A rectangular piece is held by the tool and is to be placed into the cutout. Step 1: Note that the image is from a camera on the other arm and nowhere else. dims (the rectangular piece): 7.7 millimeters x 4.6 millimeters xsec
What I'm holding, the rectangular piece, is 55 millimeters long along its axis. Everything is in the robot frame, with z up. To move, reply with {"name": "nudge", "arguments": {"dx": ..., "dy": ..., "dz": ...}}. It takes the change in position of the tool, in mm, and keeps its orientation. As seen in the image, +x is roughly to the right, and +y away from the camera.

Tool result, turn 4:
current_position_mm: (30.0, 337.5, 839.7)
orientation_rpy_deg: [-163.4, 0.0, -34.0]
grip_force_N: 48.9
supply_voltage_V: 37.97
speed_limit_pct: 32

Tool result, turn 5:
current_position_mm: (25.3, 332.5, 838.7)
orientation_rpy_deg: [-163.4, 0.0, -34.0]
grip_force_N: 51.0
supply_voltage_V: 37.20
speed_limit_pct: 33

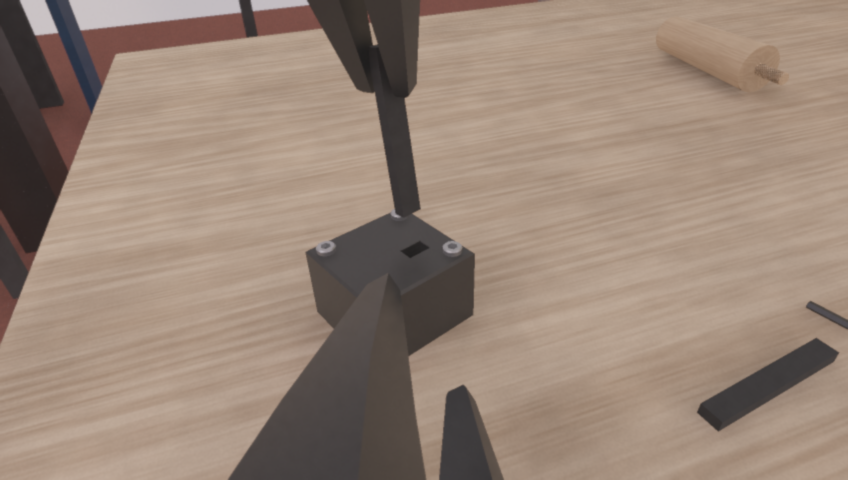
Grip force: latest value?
51.0 N

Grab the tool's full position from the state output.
(25.3, 332.5, 838.7)

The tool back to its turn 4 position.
{"name": "nudge", "arguments": {"dx": 4.7, "dy": 5.0, "dz": 1.0}}

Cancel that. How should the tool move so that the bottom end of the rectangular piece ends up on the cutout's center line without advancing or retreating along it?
{"name": "nudge", "arguments": {"dx": 0.9, "dy": -5.8, "dz": 0.0}}

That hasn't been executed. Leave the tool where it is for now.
{"name": "nudge", "arguments": {"dx": 0.0, "dy": 0.0, "dz": 0.0}}
